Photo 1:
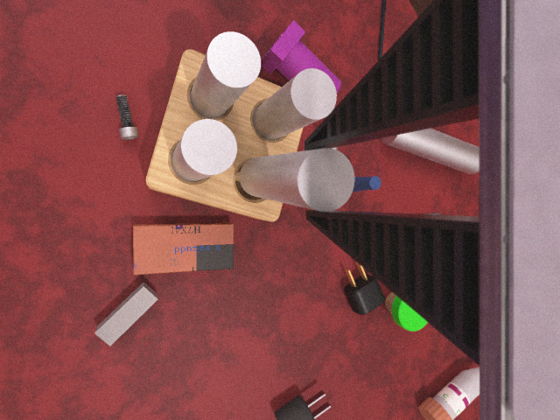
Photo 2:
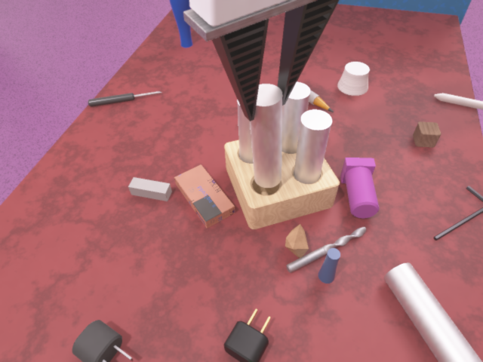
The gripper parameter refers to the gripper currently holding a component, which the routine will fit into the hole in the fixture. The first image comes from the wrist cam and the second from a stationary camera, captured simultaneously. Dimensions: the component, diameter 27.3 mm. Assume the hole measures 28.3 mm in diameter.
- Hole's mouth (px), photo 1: [255, 180]
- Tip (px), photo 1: [258, 177]
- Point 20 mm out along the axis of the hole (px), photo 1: [263, 179]
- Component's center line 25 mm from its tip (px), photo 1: [269, 177]
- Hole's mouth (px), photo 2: [266, 183]
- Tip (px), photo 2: [267, 177]
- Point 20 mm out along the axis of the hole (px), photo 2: [266, 170]
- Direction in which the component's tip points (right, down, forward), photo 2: [0.08, 0.63, 0.77]
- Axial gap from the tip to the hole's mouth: 8.5 mm
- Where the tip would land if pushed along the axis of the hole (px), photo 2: [267, 182]
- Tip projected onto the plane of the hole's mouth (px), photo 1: [255, 177]

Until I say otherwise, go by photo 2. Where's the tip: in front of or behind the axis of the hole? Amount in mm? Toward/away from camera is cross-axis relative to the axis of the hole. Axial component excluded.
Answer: 1.2 mm behind

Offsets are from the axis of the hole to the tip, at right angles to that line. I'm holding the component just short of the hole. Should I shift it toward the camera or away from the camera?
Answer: I should shift it toward the camera.

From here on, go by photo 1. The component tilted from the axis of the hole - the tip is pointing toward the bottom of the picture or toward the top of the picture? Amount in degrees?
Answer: 4° up
